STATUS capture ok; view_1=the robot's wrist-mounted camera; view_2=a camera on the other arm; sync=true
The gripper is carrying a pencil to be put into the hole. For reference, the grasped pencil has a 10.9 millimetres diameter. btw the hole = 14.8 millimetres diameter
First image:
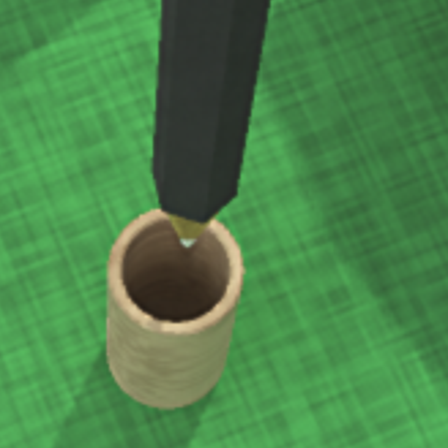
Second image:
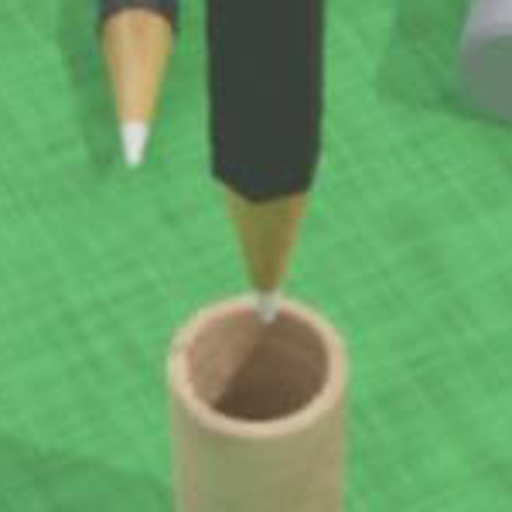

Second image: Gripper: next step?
It's lined up and straight, so guide it straight in.
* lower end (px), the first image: (187, 242)
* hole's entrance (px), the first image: (176, 269)
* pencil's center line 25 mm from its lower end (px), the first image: (194, 177)
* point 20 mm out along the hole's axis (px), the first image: (181, 221)
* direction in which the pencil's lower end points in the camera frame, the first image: [-0.06, 0.34, 0.94]
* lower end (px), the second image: (267, 318)
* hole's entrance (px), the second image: (257, 362)
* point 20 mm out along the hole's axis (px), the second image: (255, 235)
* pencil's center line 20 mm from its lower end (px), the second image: (266, 182)
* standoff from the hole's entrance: 0.0086 m
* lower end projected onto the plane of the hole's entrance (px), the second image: (267, 370)
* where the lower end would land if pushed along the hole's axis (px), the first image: (184, 262)

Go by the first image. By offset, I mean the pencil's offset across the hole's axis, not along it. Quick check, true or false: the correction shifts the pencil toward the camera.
True

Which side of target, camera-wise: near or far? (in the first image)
Far.
